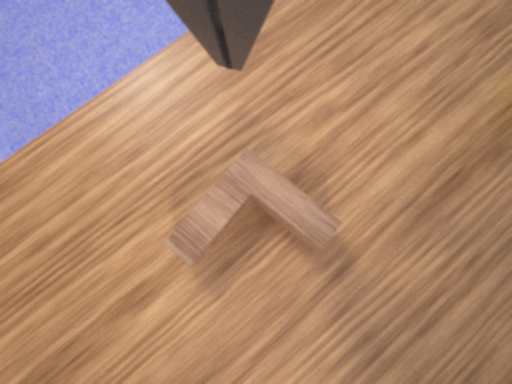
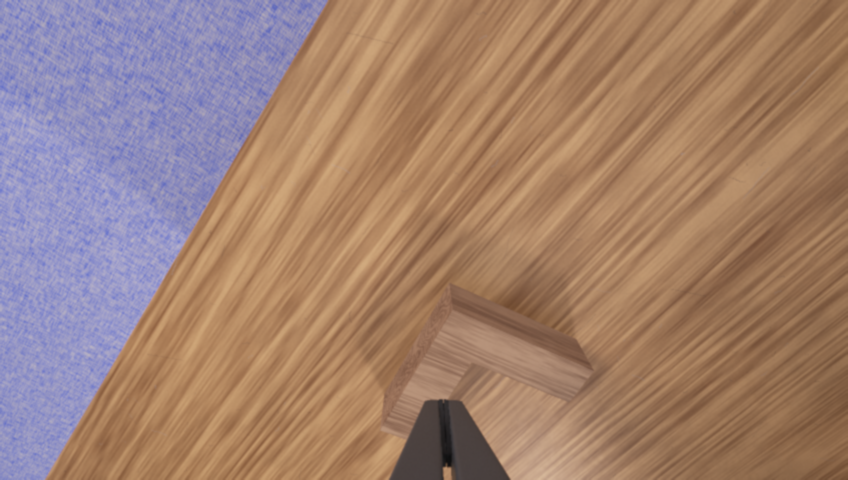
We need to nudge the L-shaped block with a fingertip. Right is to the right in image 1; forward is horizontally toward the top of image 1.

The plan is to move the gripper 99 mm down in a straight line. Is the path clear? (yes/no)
yes
